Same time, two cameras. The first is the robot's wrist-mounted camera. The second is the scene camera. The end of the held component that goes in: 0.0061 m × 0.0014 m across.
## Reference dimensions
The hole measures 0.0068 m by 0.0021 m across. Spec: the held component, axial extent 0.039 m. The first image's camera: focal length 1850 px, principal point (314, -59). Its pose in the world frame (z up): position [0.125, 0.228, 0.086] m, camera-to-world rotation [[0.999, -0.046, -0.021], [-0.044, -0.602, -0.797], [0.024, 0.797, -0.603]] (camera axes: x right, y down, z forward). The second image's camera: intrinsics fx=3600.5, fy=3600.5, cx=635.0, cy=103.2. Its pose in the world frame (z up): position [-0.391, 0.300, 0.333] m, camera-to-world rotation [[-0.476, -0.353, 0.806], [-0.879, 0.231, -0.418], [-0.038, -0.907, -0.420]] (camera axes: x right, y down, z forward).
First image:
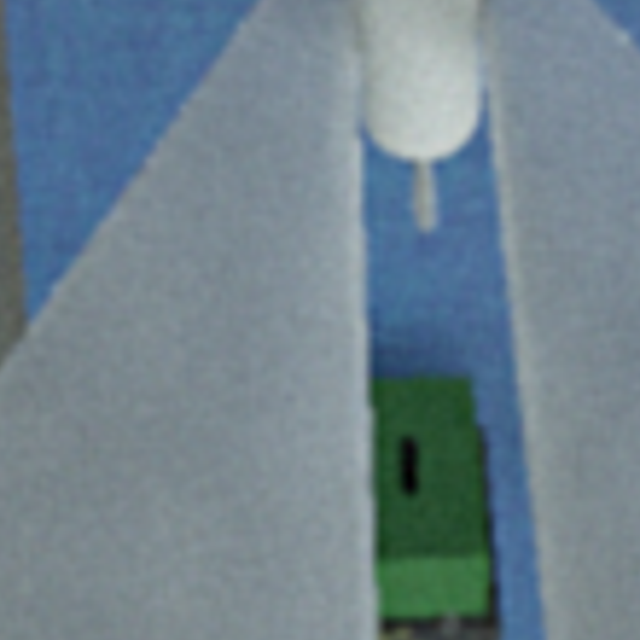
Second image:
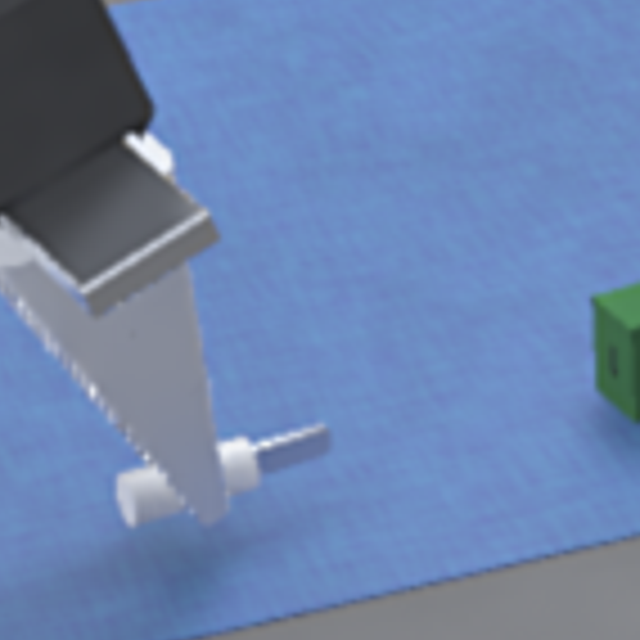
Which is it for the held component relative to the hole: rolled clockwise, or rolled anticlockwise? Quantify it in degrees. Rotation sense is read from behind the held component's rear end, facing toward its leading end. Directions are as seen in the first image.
0°
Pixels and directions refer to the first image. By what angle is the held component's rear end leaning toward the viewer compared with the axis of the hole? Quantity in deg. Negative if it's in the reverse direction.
0
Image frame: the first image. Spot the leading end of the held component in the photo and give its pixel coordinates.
(422, 206)
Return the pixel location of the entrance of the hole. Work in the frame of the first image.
(408, 465)
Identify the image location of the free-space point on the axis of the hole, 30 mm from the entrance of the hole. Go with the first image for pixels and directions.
(402, 344)
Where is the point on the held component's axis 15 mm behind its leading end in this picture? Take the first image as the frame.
(419, 109)
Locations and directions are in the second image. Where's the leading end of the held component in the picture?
(330, 438)
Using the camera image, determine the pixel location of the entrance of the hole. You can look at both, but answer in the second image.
(613, 360)
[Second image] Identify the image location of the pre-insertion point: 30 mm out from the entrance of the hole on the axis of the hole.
(468, 404)
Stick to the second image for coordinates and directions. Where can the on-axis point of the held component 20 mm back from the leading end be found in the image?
(226, 470)
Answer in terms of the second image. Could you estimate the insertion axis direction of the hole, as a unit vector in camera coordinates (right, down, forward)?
[0.87, -0.24, 0.43]
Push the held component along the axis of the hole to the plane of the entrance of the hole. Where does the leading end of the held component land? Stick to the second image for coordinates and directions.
(607, 354)
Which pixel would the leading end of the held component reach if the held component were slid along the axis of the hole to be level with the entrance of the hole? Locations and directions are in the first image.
(429, 466)
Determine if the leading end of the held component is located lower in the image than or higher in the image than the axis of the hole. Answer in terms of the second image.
higher
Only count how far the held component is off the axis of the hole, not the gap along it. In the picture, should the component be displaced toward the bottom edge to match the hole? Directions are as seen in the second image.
Yes
